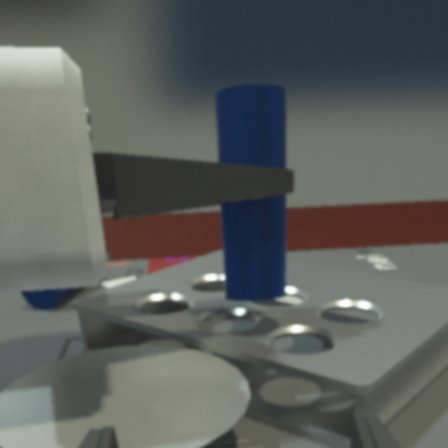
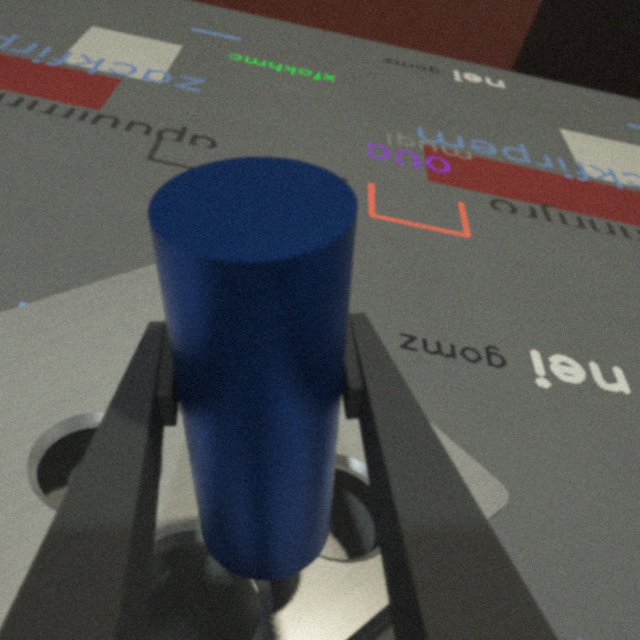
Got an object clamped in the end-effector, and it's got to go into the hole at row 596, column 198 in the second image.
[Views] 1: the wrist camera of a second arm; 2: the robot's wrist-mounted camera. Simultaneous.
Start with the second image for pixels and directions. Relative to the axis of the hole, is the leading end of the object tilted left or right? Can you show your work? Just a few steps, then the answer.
Leading end at (265, 522)
50 mm back along its center line: (258, 346)
If it were straight, that would be at (319, 354)
The difference has a component of 60.7 px left
At about 6.27 px/mm, that's 60.7 / 6.27 = 9.7 mm
Its rear end leans asin(9.7 / 50) = 11° that way, so its leading end points right
Answer: right

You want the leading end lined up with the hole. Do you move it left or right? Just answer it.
left

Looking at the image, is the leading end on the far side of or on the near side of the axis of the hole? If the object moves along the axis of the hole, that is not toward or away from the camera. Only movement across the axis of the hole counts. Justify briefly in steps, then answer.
The second image: leading end at (265, 522), hole at (198, 596)
The first image: leading end at (255, 297), hole at (226, 320)
Let g be the gap along the axis, d the offset away from the second image's camera, and s the offset to the right in the second image
s ≈ 9.7 mm
In the second image it looks 17.7 mm out along the axis: 0.44 g + 0.9 d - 0.07 s = 17.7
In the first image it looks 9.5 mm out along the axis: 0.94 g - 0.01 d - 0.34 s = 9.5
Solving: g = 13.8 mm, d = 13.7 mm
Answer: far side
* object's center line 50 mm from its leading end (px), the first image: (252, 167)
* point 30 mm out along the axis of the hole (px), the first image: (224, 254)
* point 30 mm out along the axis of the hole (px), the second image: (214, 522)
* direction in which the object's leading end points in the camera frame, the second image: [0.03, 0.70, 0.71]
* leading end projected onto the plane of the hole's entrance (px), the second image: (255, 553)
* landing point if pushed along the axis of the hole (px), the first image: (255, 326)

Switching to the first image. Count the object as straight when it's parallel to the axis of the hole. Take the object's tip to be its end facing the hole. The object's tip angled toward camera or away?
toward

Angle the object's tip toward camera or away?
away

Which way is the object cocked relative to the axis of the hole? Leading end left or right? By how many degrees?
right, 1 deg
